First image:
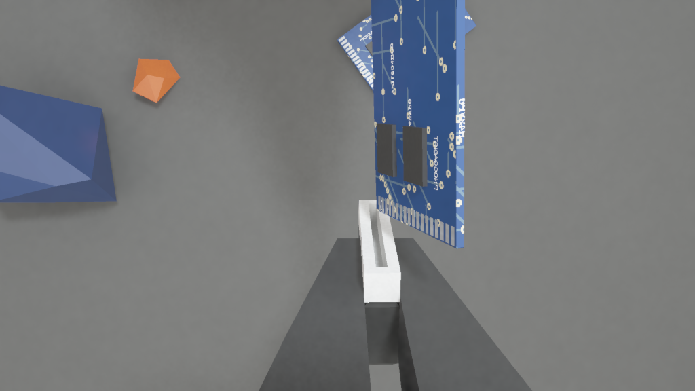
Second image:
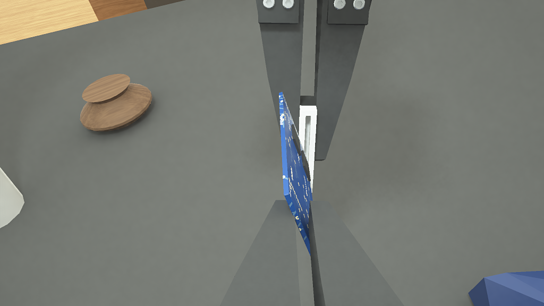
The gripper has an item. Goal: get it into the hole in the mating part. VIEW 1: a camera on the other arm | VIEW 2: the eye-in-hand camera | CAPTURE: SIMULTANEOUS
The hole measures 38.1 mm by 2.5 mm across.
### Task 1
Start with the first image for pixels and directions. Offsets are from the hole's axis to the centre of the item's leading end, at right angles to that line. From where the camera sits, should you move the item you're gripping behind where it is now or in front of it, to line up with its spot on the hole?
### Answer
Behind

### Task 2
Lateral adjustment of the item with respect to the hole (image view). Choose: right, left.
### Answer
Left

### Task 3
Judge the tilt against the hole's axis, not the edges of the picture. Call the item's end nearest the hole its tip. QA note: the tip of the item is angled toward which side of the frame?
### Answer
Right

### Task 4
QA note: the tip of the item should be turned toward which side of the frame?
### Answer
Left

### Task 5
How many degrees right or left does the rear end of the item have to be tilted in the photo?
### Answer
3° right.

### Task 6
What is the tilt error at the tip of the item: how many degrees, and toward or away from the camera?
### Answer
9° toward the camera

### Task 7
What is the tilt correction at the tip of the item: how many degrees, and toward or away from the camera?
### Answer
9° away from the camera

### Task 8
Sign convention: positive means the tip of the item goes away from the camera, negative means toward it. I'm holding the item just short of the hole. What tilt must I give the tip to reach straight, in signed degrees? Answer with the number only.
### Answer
9
